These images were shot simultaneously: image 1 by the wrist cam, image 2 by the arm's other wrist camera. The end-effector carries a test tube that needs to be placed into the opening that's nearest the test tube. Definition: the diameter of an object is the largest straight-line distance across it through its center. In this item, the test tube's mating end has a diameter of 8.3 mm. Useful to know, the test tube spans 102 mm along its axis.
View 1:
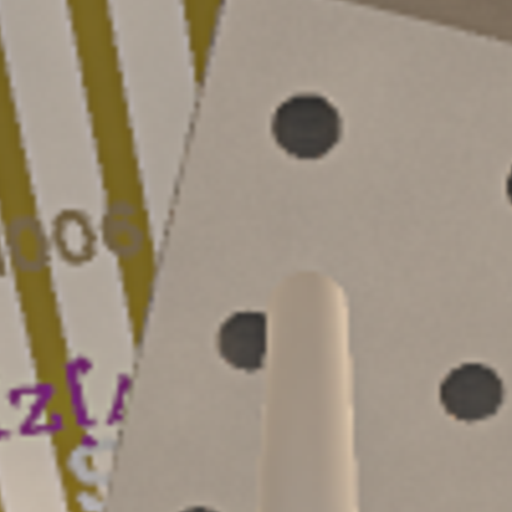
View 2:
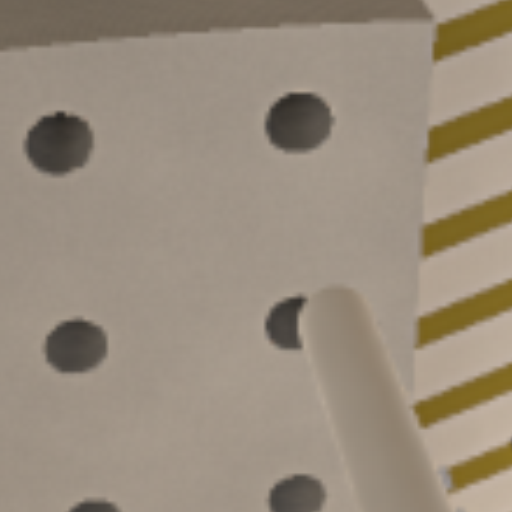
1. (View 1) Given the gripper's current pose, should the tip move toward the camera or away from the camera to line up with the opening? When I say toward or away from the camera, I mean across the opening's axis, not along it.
toward
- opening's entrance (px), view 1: (306, 127)
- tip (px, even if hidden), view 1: (307, 304)
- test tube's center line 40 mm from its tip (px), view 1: (307, 486)
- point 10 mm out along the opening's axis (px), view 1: (306, 151)
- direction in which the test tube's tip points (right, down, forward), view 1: [0.00, -0.56, 0.83]
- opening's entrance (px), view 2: (299, 123)
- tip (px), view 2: (333, 315)
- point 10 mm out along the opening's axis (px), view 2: (311, 153)
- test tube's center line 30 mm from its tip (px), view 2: (392, 476)
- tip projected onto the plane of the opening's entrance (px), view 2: (269, 132)
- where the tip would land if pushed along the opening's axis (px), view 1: (307, 157)

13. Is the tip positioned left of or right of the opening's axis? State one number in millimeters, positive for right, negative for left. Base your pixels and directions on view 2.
-4.1

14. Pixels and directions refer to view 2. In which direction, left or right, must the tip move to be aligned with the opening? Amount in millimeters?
right, 4.1 mm
